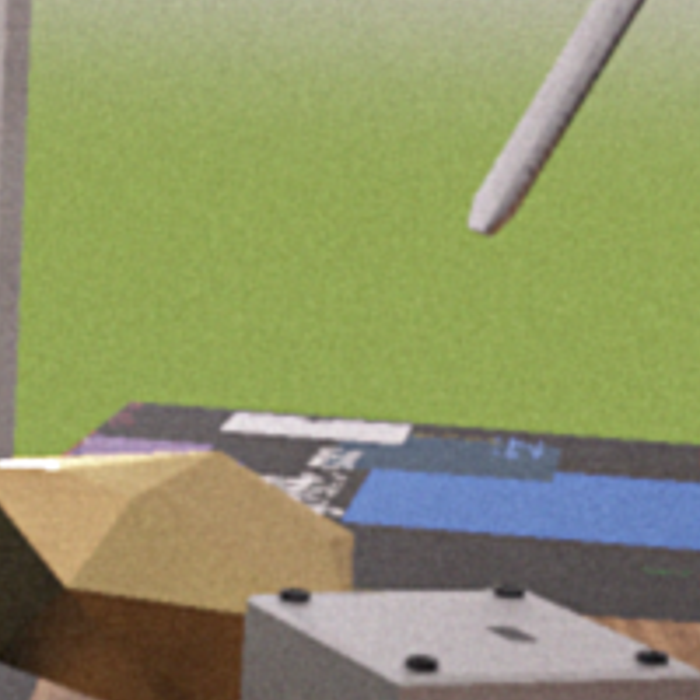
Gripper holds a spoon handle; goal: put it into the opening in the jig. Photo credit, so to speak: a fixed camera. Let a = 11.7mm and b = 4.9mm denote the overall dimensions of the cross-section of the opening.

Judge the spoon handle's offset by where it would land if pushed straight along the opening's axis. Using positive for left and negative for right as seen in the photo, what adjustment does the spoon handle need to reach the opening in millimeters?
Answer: -9.2 mm

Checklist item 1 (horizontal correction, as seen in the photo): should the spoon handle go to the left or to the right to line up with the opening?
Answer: Right

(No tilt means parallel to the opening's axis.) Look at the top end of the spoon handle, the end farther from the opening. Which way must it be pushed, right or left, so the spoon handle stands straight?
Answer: Left

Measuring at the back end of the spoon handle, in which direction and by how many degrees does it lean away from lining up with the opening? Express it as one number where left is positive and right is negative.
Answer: -27.1°

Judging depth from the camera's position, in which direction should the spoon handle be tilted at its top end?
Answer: Toward the camera's position
